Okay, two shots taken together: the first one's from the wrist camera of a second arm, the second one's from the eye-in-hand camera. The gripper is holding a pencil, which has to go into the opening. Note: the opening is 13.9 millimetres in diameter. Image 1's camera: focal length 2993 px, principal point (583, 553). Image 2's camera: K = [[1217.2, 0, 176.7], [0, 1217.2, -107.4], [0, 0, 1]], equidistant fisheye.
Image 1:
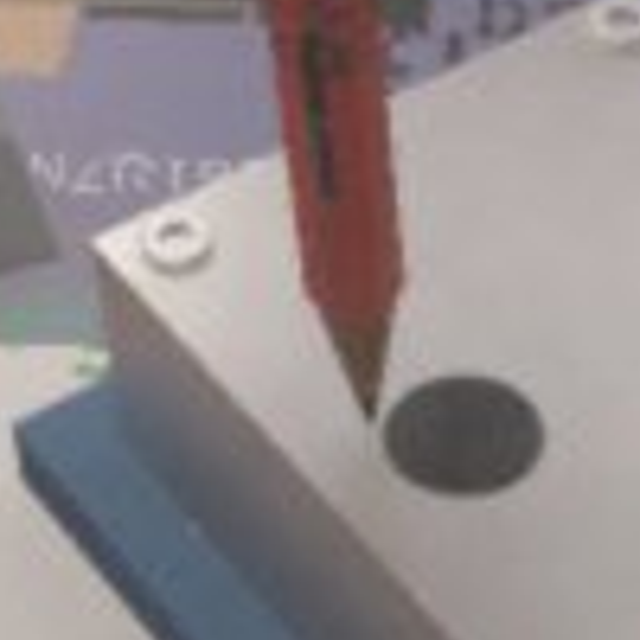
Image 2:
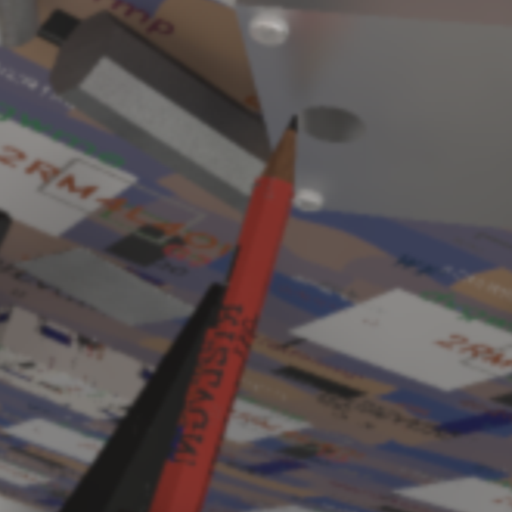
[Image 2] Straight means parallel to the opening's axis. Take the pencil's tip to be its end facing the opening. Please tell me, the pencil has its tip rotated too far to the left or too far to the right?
Too far to the right.
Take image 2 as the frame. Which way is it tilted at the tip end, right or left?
right
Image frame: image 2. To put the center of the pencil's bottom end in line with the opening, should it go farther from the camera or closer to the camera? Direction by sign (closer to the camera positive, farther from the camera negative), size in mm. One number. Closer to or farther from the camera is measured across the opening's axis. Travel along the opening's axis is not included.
-3
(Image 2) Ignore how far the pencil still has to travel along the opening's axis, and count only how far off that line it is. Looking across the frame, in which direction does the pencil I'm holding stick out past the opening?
To the left.
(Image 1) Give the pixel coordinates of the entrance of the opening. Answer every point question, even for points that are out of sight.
(464, 434)
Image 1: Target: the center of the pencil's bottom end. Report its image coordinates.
(370, 421)
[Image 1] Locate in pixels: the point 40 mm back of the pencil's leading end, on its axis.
(328, 65)
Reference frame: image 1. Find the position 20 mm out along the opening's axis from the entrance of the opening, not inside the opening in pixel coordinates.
(463, 269)
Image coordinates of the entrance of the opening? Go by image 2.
(331, 125)
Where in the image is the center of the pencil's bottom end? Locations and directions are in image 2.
(295, 115)
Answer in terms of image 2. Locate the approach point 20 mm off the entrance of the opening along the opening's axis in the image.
(312, 216)
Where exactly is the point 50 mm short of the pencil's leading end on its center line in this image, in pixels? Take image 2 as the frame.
(224, 354)
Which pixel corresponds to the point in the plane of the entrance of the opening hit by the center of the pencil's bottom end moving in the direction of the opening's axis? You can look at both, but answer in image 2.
(297, 109)
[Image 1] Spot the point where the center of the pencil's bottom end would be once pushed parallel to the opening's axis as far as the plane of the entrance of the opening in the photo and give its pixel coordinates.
(370, 432)
